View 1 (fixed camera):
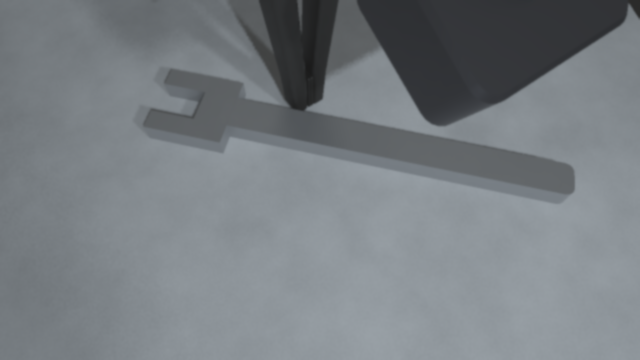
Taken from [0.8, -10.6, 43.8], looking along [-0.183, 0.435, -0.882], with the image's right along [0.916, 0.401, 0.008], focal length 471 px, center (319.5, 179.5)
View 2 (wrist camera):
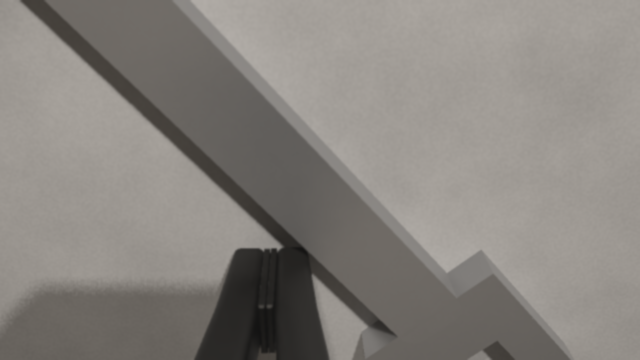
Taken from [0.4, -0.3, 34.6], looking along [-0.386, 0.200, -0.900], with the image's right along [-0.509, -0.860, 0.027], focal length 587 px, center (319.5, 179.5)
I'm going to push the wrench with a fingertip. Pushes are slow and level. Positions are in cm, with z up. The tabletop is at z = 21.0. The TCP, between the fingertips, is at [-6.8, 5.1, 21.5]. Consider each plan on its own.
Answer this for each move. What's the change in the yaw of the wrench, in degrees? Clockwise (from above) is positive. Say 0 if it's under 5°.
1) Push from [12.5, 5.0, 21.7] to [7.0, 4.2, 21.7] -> 0
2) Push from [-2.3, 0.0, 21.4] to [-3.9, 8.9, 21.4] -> -37
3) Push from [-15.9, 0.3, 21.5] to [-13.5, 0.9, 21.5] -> 0
